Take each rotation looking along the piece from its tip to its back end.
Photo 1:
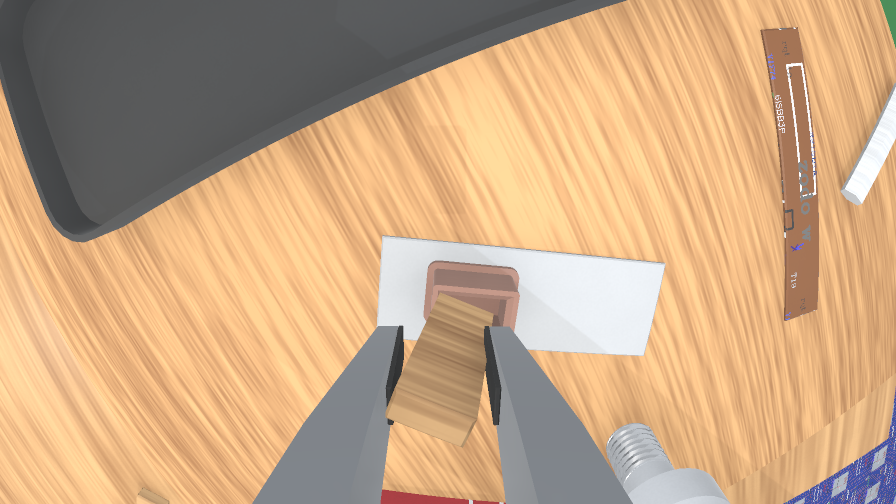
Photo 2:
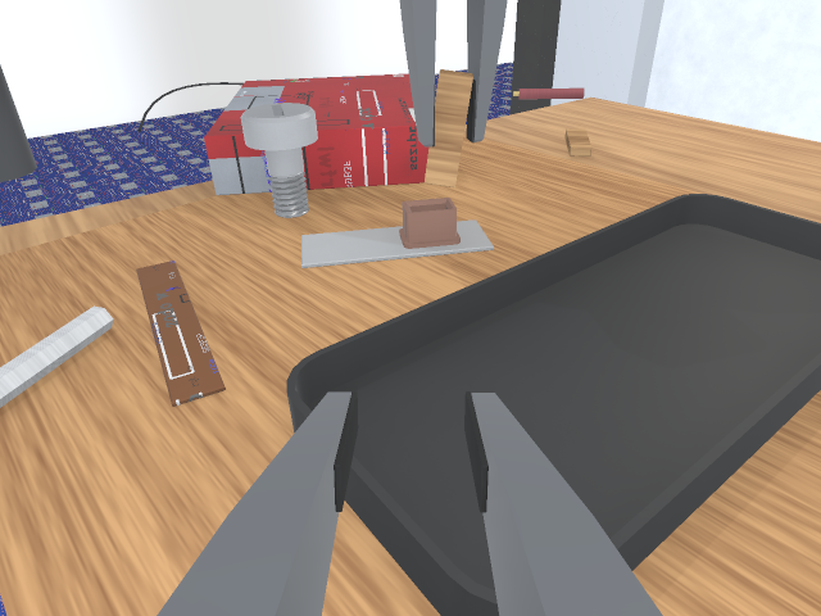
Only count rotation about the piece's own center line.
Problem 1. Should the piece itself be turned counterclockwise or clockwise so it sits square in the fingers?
Clockwise

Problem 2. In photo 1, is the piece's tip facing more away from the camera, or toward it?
Away
